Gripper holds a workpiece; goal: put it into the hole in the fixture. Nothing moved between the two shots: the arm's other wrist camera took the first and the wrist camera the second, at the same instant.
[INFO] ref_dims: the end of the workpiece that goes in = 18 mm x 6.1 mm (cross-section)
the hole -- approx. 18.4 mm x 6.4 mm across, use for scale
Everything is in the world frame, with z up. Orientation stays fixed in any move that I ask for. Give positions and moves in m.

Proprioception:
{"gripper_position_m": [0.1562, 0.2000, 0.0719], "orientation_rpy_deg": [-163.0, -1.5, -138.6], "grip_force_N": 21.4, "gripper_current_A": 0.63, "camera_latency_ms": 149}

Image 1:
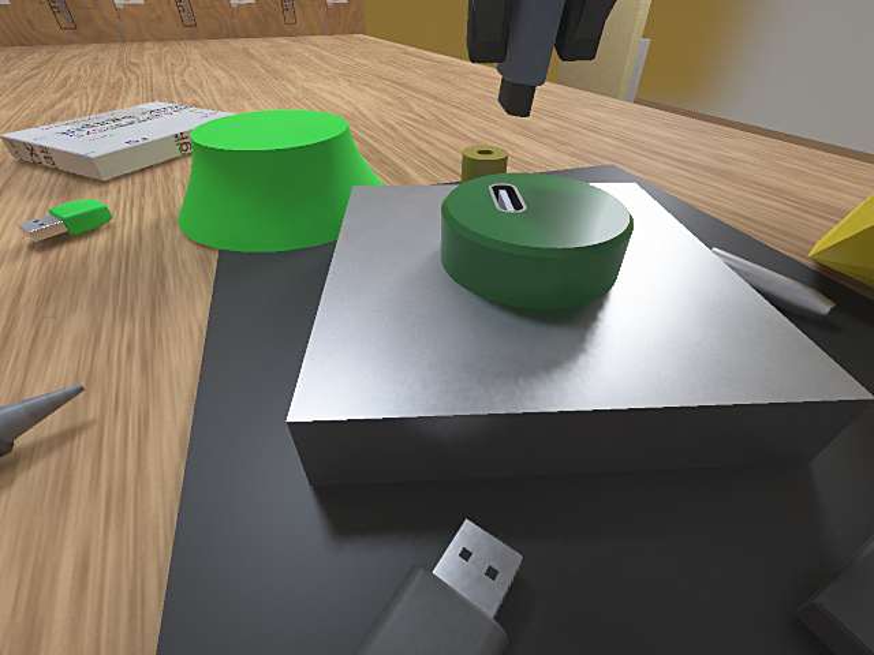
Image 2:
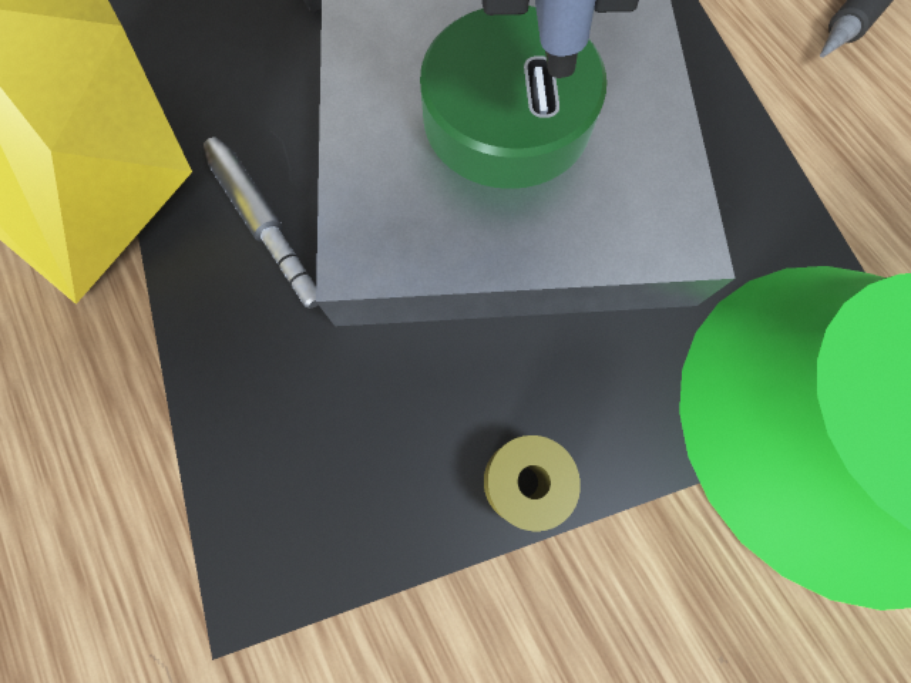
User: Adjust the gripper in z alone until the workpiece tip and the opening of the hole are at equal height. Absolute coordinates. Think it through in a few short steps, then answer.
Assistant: Now at [0.1562, 0.2000, 0.0719]
Move by [0.0000, 0.0000, -0.0208]
x: 0.1562 + 0.0000 = 0.1562
y: 0.2000 + 0.0000 = 0.2000
z: 0.0719 - 0.0208 = 0.0511
=> [0.1562, 0.2000, 0.0511]
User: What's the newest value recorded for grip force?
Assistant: 21.4 N
